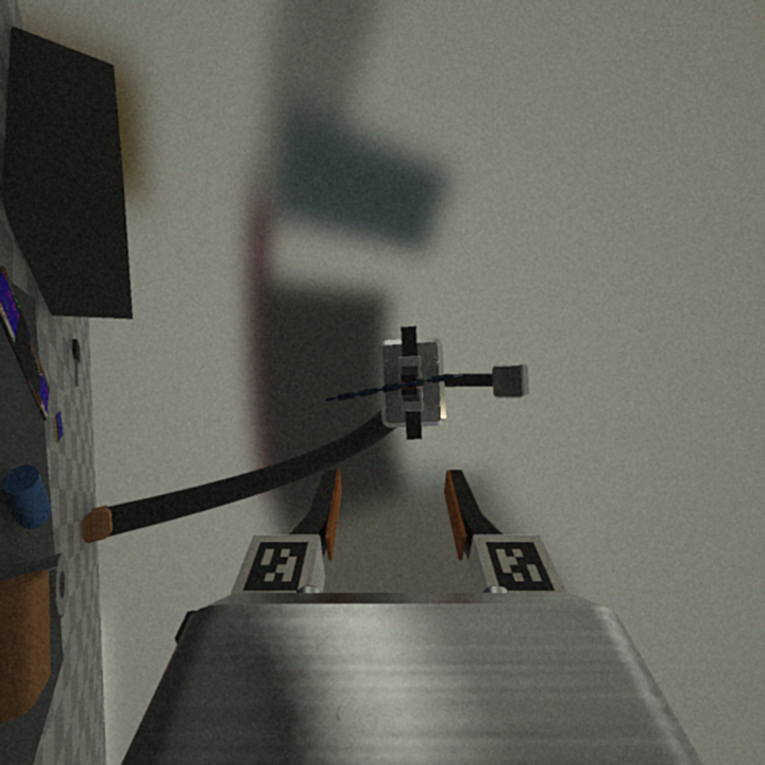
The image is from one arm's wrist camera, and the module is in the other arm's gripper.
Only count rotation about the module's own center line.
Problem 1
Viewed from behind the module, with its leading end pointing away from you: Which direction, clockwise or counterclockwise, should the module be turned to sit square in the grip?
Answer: counterclockwise
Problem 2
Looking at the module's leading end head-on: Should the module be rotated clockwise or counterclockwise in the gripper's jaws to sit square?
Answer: clockwise
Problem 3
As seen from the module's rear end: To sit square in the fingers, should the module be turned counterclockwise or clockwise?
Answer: counterclockwise
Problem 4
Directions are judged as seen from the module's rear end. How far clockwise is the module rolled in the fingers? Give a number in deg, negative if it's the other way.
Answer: +8
